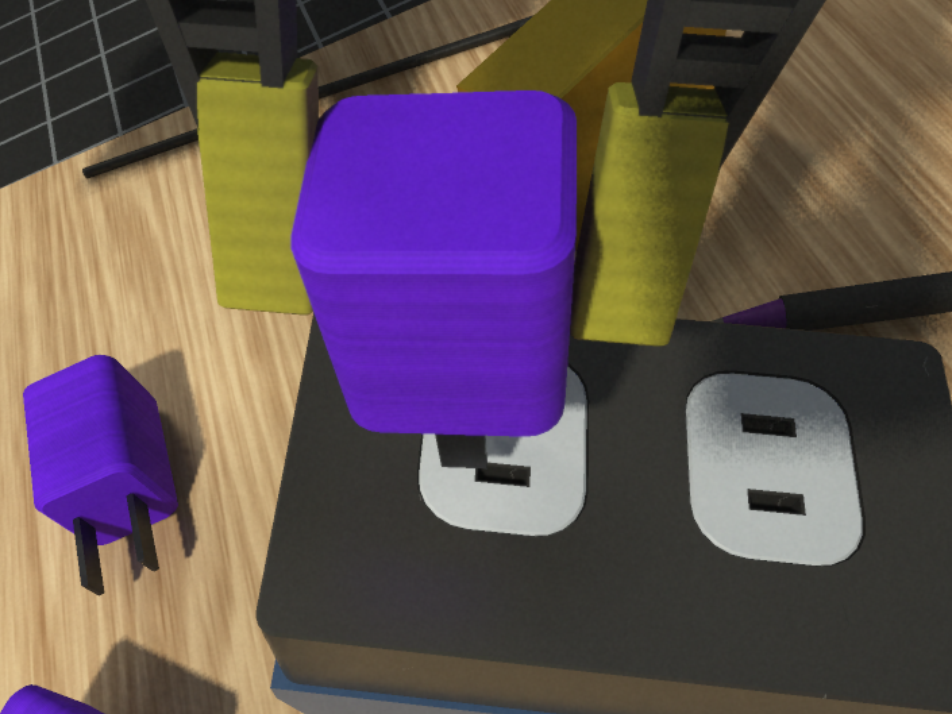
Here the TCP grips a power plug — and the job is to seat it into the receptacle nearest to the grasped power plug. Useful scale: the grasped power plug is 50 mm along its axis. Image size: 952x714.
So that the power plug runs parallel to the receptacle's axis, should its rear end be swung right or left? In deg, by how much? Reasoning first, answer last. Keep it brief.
Leading end at [467, 424]
30 mm back along its center line: [451, 294]
If it were straight, that would be at [486, 298]
The difference has a component of 35.8 px left
At about 8.92 px/mm, that's 35.8 / 8.92 = 4.0 mm
Its rear end leans asin(4.0 / 30) = 8° that way, so its leading end points right
So: 8° right
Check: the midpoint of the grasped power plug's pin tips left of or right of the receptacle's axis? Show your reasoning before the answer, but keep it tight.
Leading end at [467, 424], receptacle at [505, 436]
Gap along the axis ≈ 8.2 mm
Pushed straight in, it lands at [463, 449]
Its miss has a component of 37.8 px left
Scale that way ≈ 6.68 px/mm
Offset = 37.8 / 6.68 = 5.7 mm
So: left
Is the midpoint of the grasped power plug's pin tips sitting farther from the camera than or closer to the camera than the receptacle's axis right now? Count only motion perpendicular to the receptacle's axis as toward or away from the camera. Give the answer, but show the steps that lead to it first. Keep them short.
Leading end at [467, 424], receptacle at [505, 436]
Gap along the axis ≈ 8.2 mm
Pushed straight in, it lands at [463, 449]
Its miss has a component of 21.3 px closer to the camera
Scale that way ≈ 5.91 px/mm
Offset = 21.3 / 5.91 = 3.6 mm
So: closer
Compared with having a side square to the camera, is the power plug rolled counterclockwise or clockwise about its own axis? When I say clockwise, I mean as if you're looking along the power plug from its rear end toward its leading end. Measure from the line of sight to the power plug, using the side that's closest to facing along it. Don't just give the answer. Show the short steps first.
Across its leading end, its midline runs from [445, 423] to [490, 424]
Square to the camera, that would run from [445, 426] to [489, 421]
So it's rolled about 10° clockwise
So: clockwise
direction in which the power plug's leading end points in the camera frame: [0.13, 0.50, 0.86]
